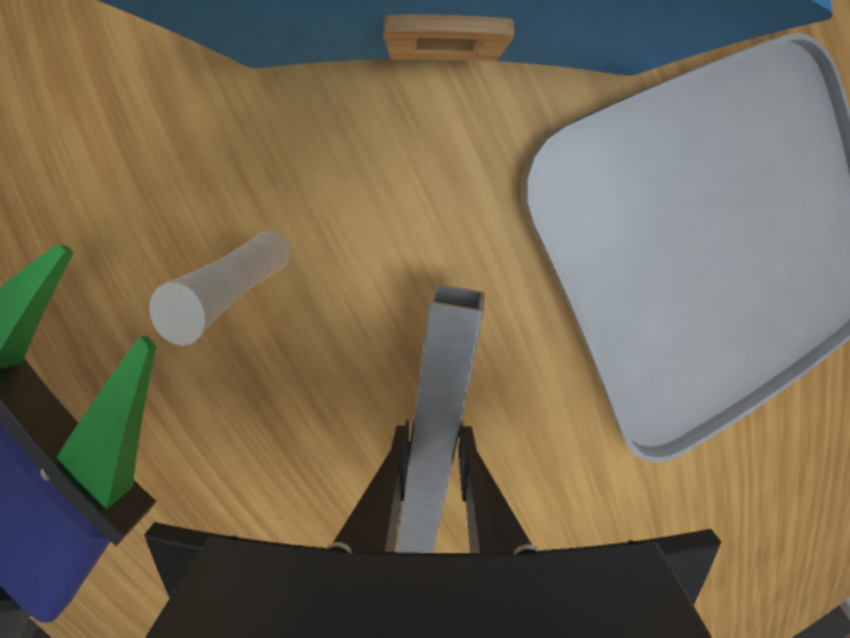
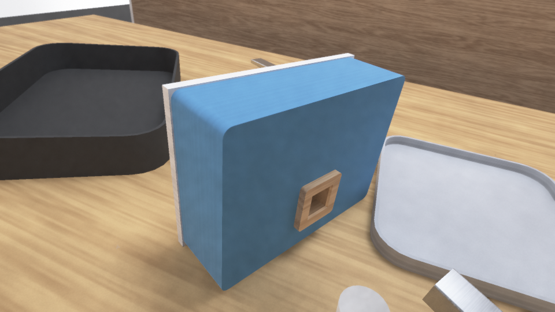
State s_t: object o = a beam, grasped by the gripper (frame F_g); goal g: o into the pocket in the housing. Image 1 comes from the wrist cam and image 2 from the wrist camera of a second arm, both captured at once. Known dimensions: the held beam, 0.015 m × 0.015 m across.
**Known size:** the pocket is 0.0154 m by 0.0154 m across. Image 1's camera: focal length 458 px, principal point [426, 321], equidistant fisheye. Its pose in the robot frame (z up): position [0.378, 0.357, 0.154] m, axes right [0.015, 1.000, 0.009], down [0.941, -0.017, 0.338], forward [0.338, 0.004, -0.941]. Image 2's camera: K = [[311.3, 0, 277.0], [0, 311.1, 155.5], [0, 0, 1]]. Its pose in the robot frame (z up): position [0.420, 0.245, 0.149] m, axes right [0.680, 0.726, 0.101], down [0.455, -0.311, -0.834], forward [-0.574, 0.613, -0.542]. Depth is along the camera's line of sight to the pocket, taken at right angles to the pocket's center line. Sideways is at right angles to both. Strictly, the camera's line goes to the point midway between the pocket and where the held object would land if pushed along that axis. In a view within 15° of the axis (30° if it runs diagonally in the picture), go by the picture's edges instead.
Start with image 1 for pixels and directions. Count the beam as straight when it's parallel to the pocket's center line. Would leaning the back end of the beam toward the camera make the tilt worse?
No
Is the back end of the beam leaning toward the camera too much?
No
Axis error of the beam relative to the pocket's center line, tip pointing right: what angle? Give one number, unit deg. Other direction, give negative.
+7
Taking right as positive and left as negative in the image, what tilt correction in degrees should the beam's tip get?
-7°
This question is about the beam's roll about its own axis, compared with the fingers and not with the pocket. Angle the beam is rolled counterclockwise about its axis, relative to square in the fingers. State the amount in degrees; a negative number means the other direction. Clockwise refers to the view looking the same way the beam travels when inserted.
+7
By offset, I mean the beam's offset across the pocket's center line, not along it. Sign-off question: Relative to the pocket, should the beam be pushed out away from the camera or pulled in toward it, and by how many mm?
In toward the camera, 2.0 mm
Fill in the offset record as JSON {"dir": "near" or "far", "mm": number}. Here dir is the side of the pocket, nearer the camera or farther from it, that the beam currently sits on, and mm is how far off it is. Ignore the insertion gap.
{"dir": "far", "mm": 2.0}
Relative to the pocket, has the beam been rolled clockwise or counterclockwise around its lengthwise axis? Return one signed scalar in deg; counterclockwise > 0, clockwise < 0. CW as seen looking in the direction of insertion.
+8
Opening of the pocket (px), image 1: [446, 47]
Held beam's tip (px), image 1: [458, 296]
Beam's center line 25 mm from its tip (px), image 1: [445, 372]
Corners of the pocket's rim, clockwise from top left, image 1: [415, 39], [479, 40], [472, 54], [416, 53]
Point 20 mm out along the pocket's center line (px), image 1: [445, 120]
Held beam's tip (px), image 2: [437, 283]
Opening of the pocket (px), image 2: [320, 202]
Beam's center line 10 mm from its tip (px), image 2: [457, 302]
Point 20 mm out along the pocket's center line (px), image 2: [348, 222]
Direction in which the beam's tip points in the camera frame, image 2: [-0.56, -0.58, 0.59]
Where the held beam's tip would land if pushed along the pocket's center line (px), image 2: [324, 201]
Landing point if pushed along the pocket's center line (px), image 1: [461, 49]
